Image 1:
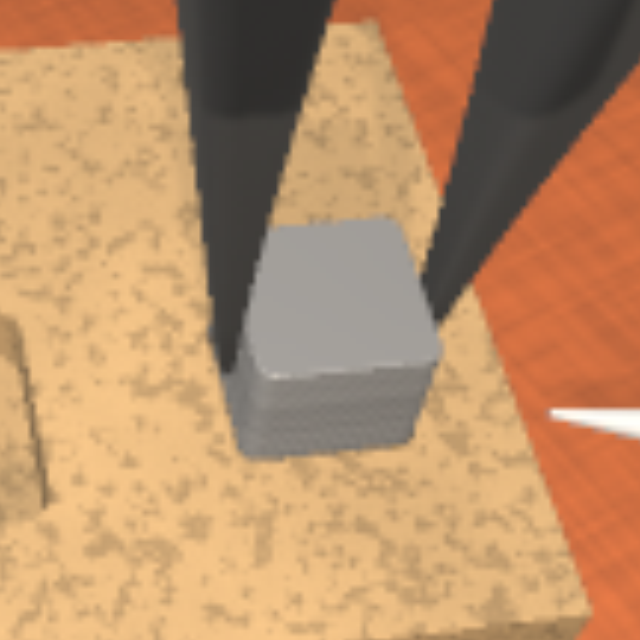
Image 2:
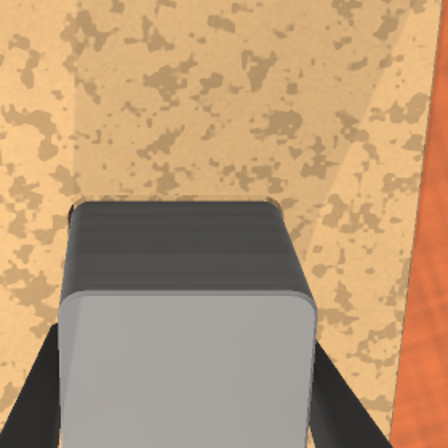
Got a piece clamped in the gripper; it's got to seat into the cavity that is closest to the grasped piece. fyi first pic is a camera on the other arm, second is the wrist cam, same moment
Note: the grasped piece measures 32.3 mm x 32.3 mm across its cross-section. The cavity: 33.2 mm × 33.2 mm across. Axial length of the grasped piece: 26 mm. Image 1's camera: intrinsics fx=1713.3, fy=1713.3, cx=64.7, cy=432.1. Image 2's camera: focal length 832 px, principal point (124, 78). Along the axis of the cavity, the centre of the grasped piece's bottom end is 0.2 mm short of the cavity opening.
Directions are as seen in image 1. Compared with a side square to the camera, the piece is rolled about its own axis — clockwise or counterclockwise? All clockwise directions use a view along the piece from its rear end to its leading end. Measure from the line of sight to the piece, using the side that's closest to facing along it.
Counterclockwise
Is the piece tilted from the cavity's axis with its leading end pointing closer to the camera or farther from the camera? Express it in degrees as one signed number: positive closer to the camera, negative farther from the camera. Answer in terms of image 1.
0
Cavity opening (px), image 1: (308, 380)
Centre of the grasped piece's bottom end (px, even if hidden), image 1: (308, 381)
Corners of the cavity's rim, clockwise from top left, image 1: (201, 318), (372, 301), (419, 446), (238, 466)
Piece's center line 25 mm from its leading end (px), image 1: (331, 295)
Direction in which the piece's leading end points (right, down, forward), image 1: [-0.04, 0.56, 0.83]
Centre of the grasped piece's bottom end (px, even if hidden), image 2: (174, 292)
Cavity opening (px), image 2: (174, 290)
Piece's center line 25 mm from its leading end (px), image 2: (185, 399)
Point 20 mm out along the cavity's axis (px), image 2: (182, 372)
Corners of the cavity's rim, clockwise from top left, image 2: (67, 195), (285, 195), (273, 378), (71, 378)
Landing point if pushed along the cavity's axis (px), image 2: (174, 291)
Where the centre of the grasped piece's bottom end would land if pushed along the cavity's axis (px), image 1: (308, 381)
